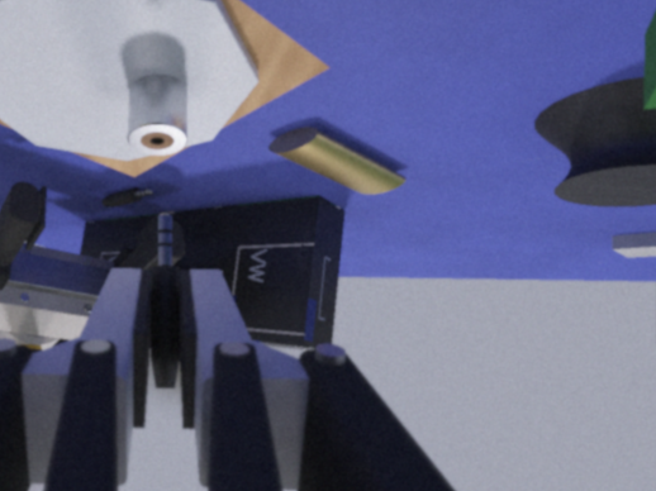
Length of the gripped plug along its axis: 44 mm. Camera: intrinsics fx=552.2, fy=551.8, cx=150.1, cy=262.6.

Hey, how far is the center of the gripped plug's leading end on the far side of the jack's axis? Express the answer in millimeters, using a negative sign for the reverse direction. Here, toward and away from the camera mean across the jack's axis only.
+3.2
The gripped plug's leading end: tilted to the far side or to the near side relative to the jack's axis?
near side
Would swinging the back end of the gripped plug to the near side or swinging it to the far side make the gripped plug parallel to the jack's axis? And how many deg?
7° to the near side
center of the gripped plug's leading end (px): (164, 214)
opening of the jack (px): (157, 140)
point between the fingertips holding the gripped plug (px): (165, 307)
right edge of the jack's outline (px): (164, 141)
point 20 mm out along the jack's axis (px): (156, 210)
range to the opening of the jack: 14.9 cm
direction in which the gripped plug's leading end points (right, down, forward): [0.00, -0.98, 0.19]
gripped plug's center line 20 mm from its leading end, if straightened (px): (163, 289)
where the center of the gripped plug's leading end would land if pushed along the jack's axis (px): (165, 147)
